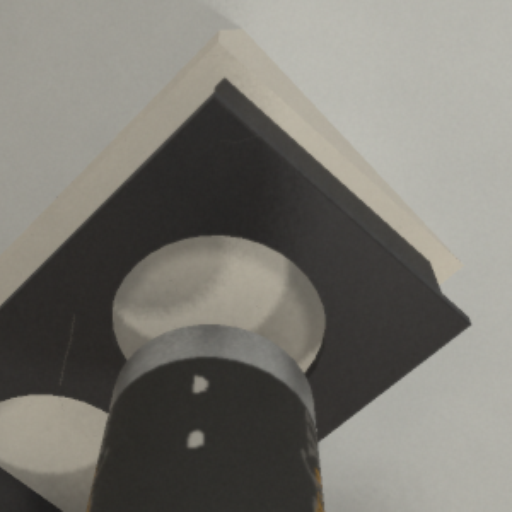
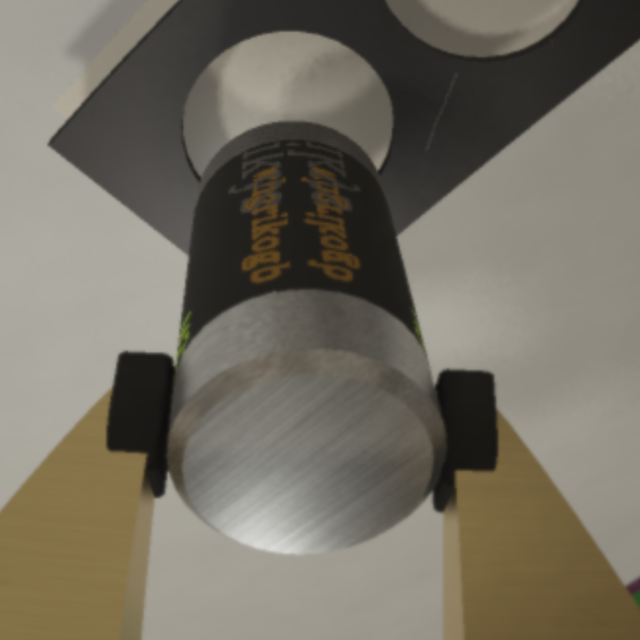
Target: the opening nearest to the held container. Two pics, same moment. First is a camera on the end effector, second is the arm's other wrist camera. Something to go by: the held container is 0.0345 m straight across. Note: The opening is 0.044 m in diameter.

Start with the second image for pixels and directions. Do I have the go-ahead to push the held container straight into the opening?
No. Move the held container 3.3 mm to the near side. Then slide it straight in.
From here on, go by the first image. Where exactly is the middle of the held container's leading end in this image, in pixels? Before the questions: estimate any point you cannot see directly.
(213, 400)
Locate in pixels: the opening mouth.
(217, 330)
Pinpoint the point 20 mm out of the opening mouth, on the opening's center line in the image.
(213, 397)
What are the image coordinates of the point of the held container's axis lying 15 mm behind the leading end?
(209, 465)
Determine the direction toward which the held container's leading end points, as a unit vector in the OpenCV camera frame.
[0.06, -0.37, 0.93]
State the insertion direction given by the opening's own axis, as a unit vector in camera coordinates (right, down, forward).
[0.05, -0.37, 0.93]
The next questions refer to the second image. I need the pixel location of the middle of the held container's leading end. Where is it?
(290, 202)
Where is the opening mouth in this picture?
(288, 132)
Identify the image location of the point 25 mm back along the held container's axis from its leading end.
(294, 275)
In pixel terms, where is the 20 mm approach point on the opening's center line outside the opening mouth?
(290, 175)
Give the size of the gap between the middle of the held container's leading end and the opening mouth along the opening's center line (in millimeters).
24.8
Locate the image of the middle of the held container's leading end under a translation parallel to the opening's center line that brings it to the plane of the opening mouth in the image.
(287, 147)
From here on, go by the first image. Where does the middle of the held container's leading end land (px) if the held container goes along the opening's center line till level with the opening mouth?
(218, 316)
